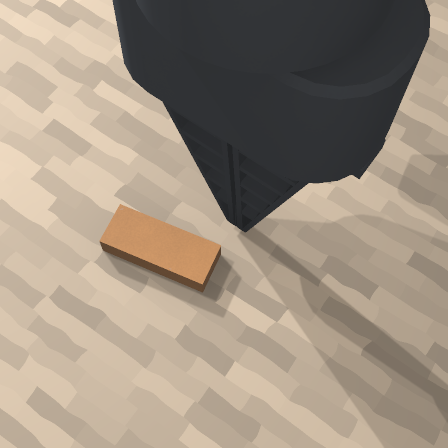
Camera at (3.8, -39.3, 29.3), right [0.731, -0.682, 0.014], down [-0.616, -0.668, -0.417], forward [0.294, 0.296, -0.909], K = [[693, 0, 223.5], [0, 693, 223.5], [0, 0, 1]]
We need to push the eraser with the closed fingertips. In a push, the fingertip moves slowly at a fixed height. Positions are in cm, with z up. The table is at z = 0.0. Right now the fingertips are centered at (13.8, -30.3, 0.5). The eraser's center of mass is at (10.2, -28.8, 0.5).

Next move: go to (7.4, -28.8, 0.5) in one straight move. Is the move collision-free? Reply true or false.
false
